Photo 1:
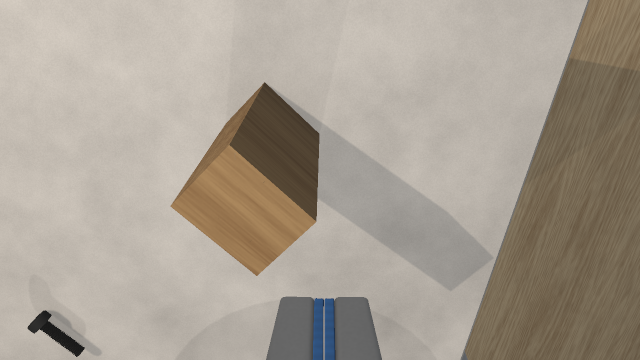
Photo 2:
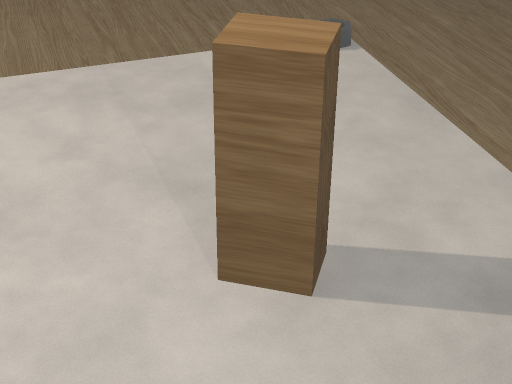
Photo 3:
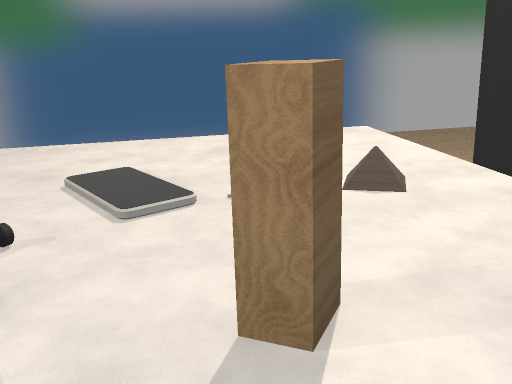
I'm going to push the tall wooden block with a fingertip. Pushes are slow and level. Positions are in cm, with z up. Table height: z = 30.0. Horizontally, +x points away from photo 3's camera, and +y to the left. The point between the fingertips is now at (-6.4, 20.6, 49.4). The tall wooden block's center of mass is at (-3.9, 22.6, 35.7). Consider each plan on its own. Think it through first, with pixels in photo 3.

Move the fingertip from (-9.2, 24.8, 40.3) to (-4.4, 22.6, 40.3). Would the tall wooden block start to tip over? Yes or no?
Center of mass: (290, 199)
Path: (227, 104) to (288, 89)
The push is 10.3 cm up, and the edge of the base is 2.2 cm past the center of mass.
Tipping takes table friction over about 0.2, and most tables have more.
Answer: Yes

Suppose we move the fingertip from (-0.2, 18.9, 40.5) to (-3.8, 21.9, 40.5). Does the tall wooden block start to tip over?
Center of mass: (290, 199)
Path: (361, 76) to (305, 84)
The push is 10.5 cm up, and the edge of the base is 2.5 cm past the center of mass.
Tipping takes table friction over about 0.2, and most tables have more.
Answer: Yes
